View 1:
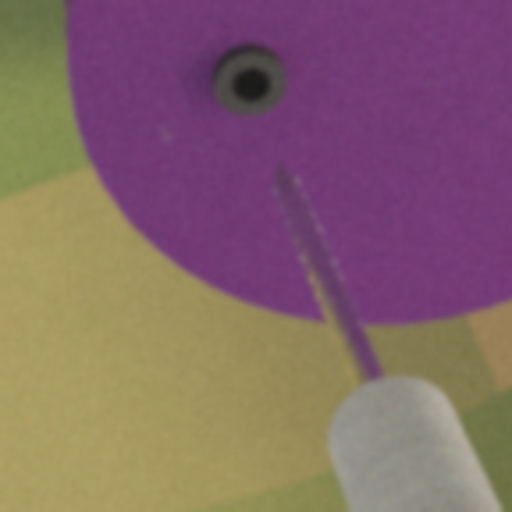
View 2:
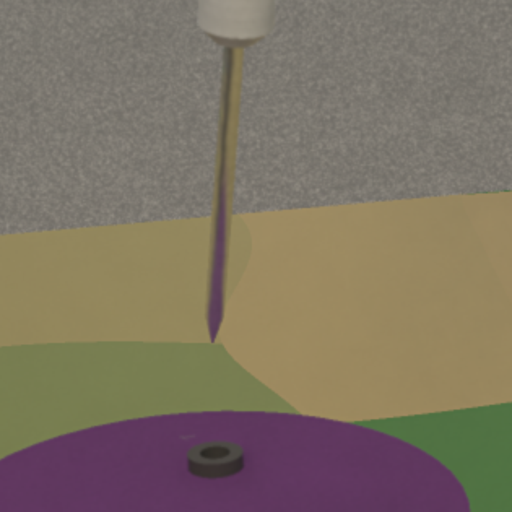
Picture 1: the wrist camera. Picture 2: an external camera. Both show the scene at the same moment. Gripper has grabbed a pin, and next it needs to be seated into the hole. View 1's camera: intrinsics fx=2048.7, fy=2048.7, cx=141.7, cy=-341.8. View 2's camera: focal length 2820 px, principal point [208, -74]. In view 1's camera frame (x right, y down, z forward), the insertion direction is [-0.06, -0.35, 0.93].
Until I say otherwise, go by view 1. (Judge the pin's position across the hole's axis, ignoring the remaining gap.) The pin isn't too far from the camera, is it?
No, it isn't.
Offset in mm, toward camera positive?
0.7 mm
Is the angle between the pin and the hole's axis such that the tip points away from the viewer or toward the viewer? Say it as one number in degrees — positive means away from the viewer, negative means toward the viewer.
+8
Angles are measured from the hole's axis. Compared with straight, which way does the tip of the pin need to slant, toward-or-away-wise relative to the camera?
Toward the camera
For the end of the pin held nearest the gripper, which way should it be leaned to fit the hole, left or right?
left
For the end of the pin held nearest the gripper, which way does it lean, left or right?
right
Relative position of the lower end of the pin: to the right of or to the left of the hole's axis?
right
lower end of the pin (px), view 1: [278, 167]
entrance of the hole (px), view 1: [250, 85]
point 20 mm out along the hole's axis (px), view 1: [276, 211]
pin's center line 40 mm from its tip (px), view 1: [387, 423]
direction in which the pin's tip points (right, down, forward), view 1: [-0.12, -0.20, 0.97]
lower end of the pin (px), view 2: [212, 342]
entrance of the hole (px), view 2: [215, 452]
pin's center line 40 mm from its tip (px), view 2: [234, 35]
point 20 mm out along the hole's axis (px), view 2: [204, 299]
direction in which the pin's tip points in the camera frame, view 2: [-0.06, 0.94, 0.33]
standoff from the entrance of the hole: 14.8 mm
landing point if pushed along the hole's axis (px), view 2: [219, 455]
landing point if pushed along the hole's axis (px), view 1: [259, 76]
